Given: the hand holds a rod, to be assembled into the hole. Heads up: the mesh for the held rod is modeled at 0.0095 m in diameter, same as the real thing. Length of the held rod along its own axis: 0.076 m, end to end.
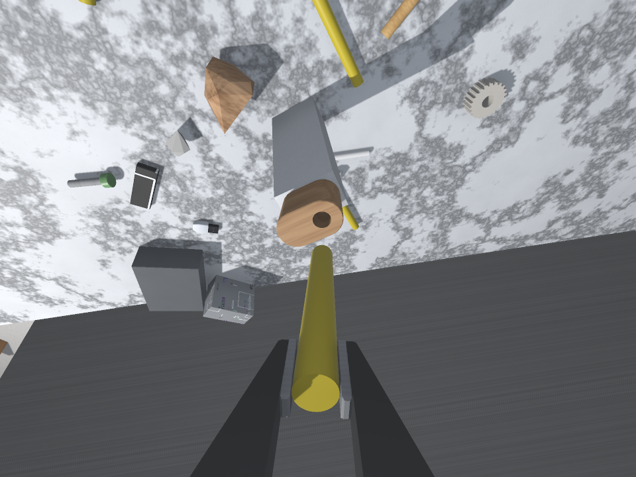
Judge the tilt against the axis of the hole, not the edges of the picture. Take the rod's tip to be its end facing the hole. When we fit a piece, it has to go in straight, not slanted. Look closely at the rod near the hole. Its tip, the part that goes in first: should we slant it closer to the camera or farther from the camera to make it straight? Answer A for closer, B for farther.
A
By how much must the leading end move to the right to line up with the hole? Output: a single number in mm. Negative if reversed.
0.0
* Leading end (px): (322, 254)
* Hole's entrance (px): (321, 219)
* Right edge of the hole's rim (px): (331, 219)
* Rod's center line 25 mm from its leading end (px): (320, 278)
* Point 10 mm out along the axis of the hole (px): (321, 228)
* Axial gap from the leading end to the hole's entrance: 33.2 mm
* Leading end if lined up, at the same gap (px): (322, 254)
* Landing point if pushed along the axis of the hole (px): (321, 220)
